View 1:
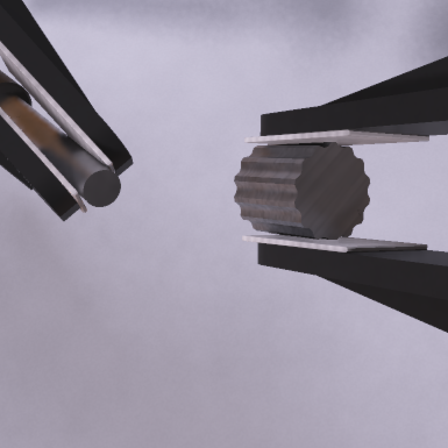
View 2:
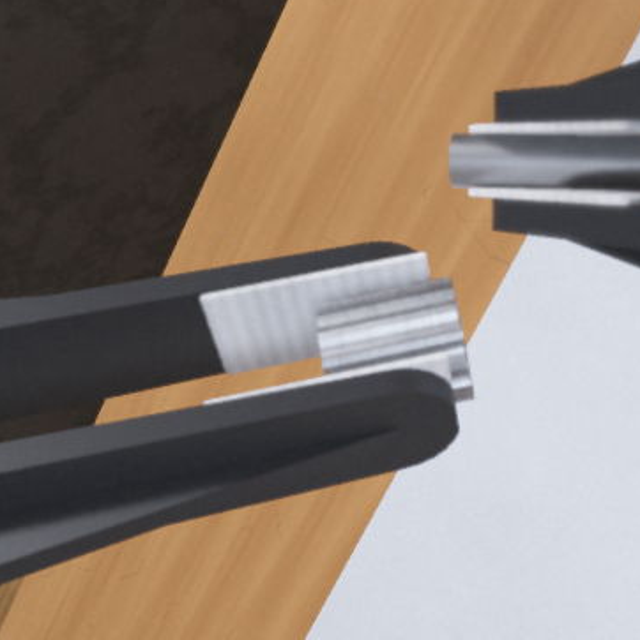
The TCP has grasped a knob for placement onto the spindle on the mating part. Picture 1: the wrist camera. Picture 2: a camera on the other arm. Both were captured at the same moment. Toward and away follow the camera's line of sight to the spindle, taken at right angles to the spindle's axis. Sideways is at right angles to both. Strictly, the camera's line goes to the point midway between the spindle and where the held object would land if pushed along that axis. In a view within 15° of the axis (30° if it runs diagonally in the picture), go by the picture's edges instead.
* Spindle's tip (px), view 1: [102, 188]
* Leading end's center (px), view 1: [271, 187]
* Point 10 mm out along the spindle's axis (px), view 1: [125, 208]
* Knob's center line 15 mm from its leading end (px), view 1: [321, 191]
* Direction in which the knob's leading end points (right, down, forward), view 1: [-0.62, -0.03, 0.79]
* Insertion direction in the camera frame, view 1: [-0.56, -0.31, 0.77]
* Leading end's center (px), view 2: [462, 337]
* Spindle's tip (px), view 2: [454, 160]
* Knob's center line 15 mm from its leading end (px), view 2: [355, 360]
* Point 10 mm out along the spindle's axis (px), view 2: [373, 158]
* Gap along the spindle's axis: 2.6 mm
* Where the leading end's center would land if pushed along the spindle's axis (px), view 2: [481, 338]
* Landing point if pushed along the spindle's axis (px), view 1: [264, 183]
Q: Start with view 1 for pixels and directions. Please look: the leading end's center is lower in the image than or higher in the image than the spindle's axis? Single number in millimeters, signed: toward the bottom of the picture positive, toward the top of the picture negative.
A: -17.5
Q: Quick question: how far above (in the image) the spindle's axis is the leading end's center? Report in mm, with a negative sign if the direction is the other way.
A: 17.5
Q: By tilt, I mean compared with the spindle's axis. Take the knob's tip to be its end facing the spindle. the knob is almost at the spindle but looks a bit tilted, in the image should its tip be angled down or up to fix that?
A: its tip should be angled up.
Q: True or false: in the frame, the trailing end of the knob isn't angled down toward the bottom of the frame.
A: True
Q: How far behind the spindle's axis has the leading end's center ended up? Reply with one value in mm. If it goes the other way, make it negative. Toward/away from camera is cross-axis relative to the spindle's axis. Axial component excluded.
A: 27.7
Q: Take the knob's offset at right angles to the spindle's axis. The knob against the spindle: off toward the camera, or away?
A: away
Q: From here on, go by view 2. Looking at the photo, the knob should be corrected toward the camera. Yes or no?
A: Yes
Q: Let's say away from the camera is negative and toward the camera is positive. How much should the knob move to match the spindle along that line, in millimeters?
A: +23.6 mm
